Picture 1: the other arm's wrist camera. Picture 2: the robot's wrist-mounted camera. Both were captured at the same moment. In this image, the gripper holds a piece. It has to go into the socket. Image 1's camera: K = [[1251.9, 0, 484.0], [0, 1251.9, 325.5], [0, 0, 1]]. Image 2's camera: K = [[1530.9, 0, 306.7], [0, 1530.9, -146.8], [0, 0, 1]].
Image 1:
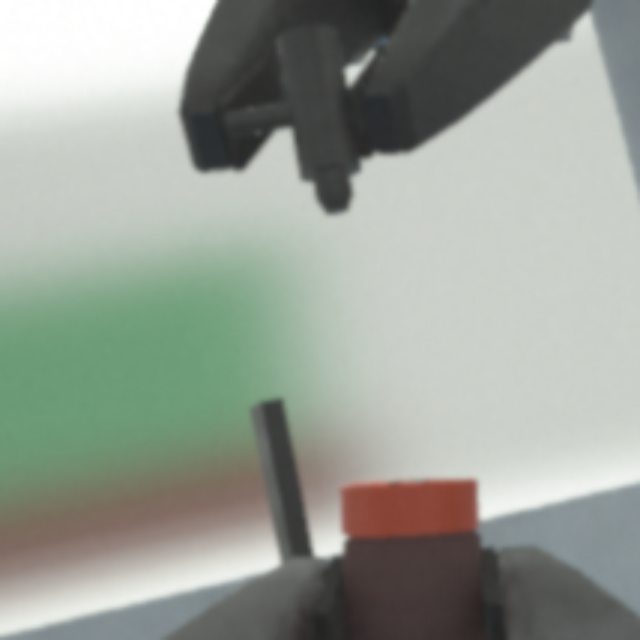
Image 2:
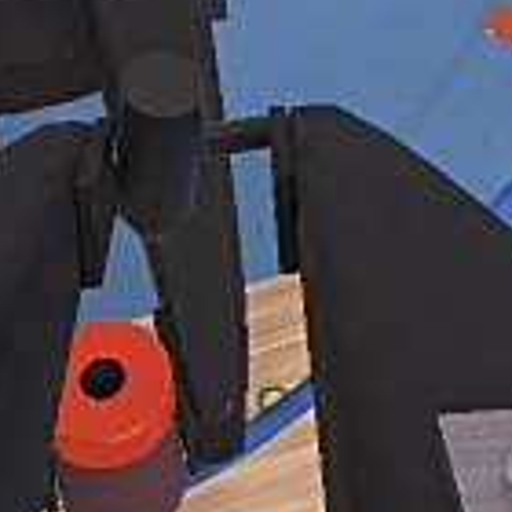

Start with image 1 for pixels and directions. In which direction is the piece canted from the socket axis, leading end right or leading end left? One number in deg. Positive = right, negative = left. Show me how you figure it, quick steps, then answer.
Leading end at (337, 211)
20 mm back along its center line: (316, 89)
If it were straight, that would be at (332, 86)
The difference has a component of 16.0 px left
At about 6.38 px/mm, that's 16.0 / 6.38 = 2.5 mm
Its tail end leans asin(2.5 / 20) = 7° that way, so its leading end points right
Answer: 7
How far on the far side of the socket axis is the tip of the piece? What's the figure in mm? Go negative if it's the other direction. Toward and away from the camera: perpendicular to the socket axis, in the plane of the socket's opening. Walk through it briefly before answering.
Image 1: leading end at (337, 211), socket at (409, 481)
Image 2: leading end at (151, 229), socket at (102, 378)
Let g be the gap along the axis, d the offset away from image 1's camera, and s the offset to the right in image 1
s ≈ -9.2 mm
In image 1 it looks 42.2 mm out along the axis: 1.0 g + 0.02 d = 42.2
In image 2 it looks 16.2 mm out along the axis: 0.52 g - 0.85 d - 0.06 s = 16.2
Solving: g = 42.1 mm, d = 7.3 mm
Answer: 7.3
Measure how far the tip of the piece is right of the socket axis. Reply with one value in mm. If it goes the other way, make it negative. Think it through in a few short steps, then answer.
Leading end at (337, 211), socket at (409, 481)
Gap along the axis ≈ 42.1 mm
Pushed straight in, it lands at (347, 483)
Its miss has a component of 61.4 px left
Scale that way ≈ 6.69 px/mm
Offset = 61.4 / 6.69 = 9.2 mm
Answer: -9.2
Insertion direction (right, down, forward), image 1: [0.05, 0.99, -0.10]
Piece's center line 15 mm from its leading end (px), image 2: (157, 157)
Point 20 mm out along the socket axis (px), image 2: (87, 302)
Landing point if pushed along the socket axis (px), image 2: (175, 400)
